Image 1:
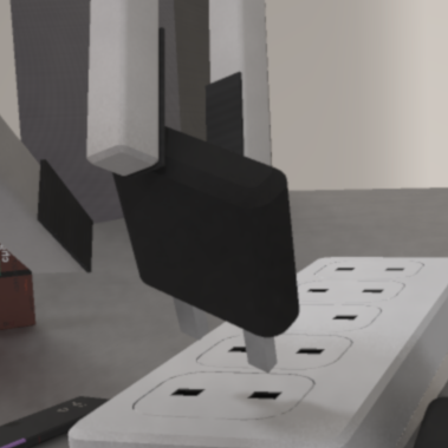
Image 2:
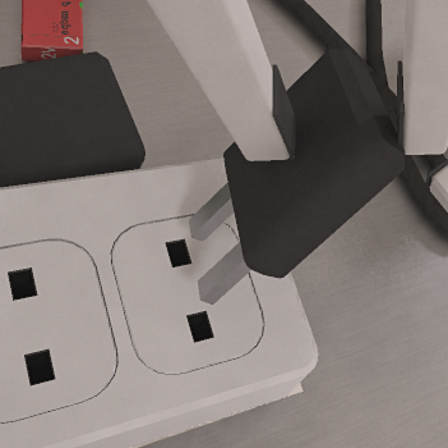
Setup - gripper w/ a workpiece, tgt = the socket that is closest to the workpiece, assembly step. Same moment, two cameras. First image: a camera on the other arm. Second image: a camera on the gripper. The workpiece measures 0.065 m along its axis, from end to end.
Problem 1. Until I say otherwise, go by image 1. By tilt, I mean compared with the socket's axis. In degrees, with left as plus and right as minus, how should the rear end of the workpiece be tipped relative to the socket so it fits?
-4°
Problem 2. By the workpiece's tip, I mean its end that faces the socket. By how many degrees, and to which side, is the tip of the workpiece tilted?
4° to the right
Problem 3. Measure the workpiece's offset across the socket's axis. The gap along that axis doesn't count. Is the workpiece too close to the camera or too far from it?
Too close
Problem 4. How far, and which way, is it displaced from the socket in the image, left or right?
1.6 mm right
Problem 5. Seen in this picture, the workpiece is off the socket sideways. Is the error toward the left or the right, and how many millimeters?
Toward the right, 1.6 mm
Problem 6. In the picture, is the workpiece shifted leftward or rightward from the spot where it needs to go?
It's shifted rightward.
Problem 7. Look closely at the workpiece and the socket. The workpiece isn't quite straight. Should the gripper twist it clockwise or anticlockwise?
anticlockwise
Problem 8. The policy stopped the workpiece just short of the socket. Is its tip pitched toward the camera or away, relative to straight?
Its tip is pitched away from the camera.
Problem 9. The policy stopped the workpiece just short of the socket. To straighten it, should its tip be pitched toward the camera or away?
Its tip should be pitched toward the camera.
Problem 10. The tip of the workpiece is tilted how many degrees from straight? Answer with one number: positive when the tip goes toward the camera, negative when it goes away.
-33°
